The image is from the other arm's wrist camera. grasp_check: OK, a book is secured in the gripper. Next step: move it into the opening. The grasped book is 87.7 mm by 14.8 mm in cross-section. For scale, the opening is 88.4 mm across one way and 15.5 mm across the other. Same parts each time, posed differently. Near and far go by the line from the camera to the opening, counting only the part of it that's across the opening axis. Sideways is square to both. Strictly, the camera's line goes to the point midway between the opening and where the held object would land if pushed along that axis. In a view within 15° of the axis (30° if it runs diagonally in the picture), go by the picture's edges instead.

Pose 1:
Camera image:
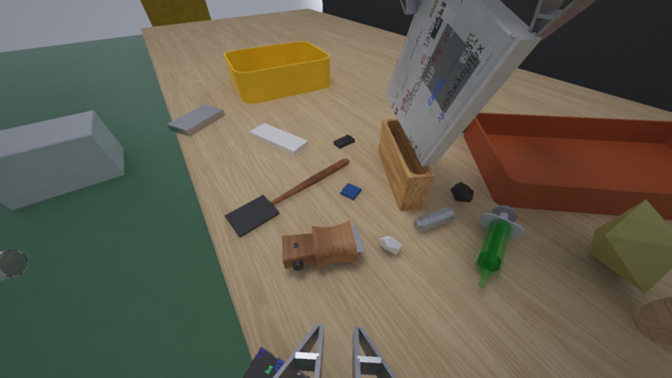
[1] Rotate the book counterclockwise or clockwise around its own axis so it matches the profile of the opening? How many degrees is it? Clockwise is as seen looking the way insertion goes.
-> 12 deg clockwise
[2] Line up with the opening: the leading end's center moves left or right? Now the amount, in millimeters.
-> 0.9 mm right
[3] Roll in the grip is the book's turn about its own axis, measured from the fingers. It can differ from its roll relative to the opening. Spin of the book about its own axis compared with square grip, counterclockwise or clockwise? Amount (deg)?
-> 14 deg clockwise
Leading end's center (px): (407, 126)
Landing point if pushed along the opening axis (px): (404, 140)

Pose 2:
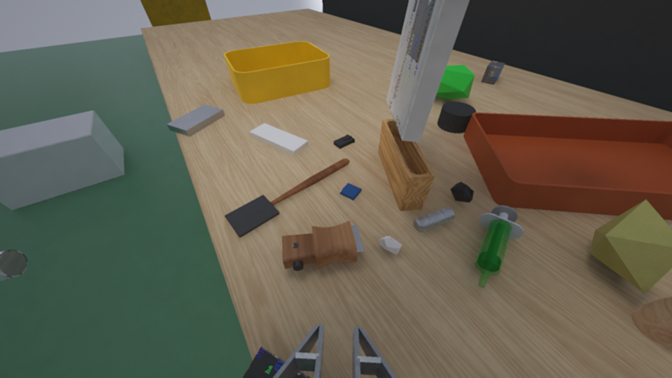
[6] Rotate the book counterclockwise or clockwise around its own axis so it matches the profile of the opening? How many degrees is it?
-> 7 deg counterclockwise
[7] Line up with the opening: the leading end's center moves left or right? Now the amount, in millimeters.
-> 9.1 mm right
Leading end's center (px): (400, 117)
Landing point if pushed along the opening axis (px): (395, 144)

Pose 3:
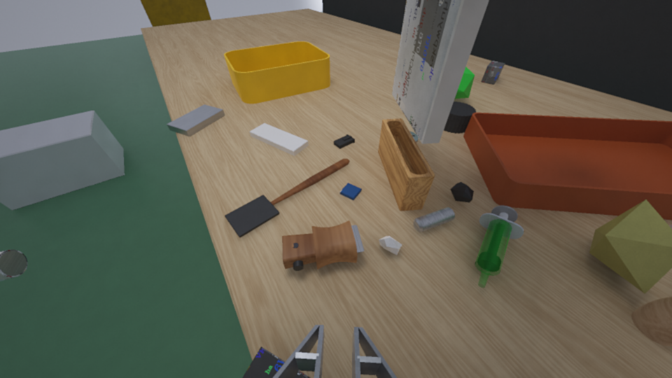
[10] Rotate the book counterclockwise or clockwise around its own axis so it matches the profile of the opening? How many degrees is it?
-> 0 deg
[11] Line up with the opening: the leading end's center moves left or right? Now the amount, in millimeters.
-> 0.0 mm
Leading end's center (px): (411, 114)
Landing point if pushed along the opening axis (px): (405, 143)

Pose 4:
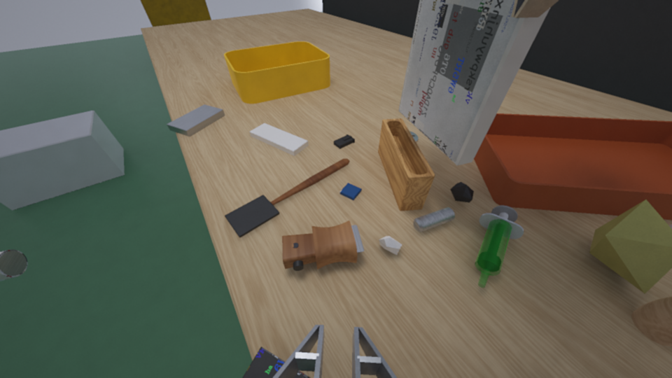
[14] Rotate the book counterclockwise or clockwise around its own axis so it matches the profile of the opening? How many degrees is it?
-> 13 deg clockwise
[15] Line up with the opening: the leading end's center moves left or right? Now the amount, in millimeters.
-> 18.3 mm left
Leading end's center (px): (429, 132)
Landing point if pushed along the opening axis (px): (423, 152)

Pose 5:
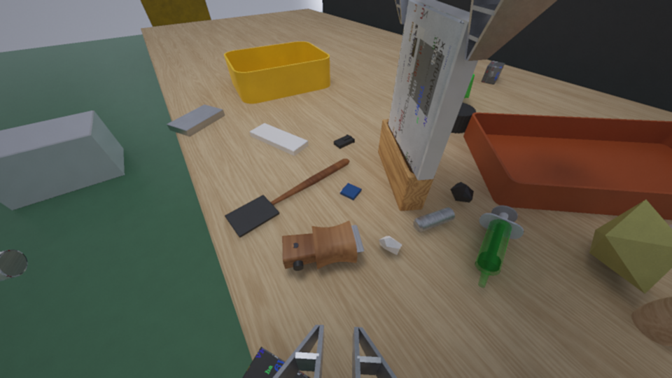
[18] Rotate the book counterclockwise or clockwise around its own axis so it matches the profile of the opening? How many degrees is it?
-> 1 deg clockwise
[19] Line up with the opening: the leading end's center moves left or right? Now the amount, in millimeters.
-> 3.1 mm left
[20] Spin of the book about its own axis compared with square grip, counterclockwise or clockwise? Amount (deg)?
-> 4 deg clockwise
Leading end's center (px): (407, 147)
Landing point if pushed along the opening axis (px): (407, 148)

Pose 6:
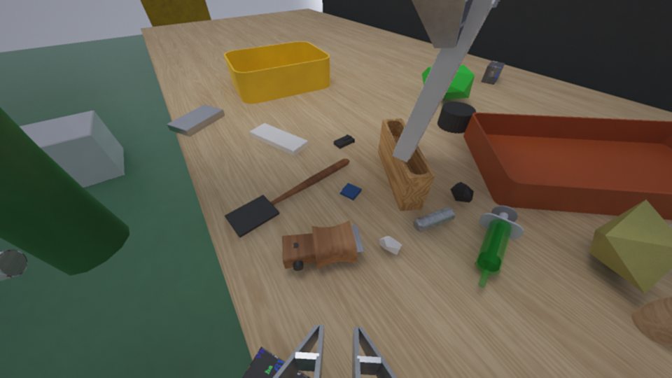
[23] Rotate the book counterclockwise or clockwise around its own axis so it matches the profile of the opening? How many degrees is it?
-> 34 deg counterclockwise
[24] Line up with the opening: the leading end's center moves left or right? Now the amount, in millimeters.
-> 6.0 mm left
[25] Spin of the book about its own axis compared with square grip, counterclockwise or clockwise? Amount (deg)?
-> 6 deg counterclockwise
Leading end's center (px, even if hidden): (413, 135)
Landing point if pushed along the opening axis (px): (411, 143)

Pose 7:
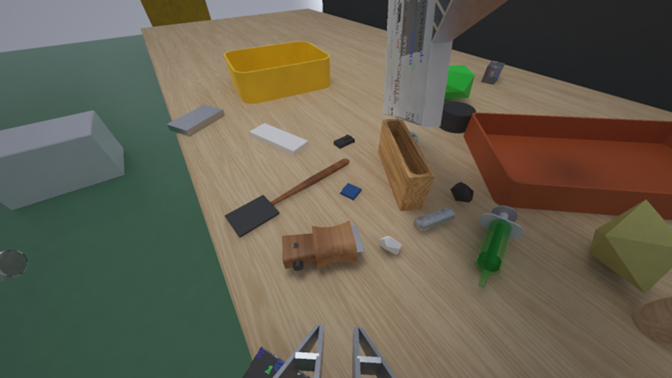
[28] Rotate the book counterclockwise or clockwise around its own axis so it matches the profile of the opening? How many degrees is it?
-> 4 deg clockwise
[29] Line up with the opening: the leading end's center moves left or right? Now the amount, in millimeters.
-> 4.0 mm right
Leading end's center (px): (406, 118)
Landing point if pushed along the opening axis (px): (400, 143)

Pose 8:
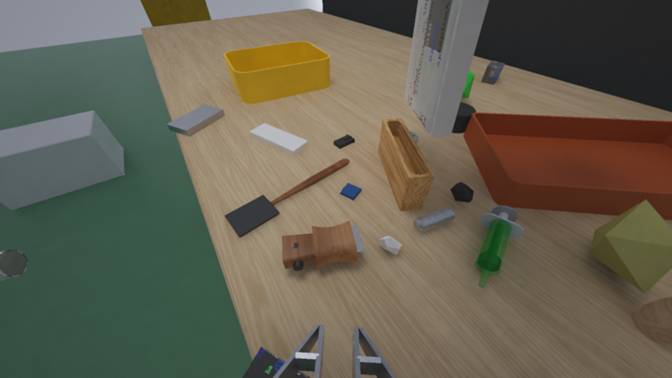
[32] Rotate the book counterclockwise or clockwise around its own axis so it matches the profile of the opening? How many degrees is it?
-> 6 deg counterclockwise
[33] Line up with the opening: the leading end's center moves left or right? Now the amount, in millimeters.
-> 8.8 mm left
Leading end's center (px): (423, 113)
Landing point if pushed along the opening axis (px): (413, 149)
